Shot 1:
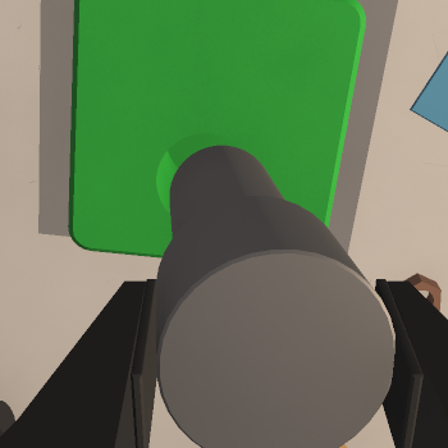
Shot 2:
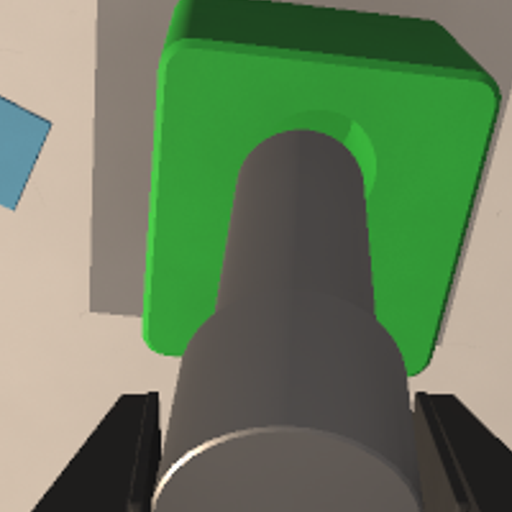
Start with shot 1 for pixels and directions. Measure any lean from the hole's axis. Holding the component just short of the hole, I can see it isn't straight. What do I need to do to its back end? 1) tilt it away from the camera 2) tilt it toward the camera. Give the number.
1

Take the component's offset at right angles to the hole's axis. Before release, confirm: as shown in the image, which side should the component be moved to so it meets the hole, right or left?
Left

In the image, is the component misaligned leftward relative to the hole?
No

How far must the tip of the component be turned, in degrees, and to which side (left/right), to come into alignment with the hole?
4 degrees, right

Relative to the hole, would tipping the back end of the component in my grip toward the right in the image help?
No

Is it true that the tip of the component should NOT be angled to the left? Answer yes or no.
yes
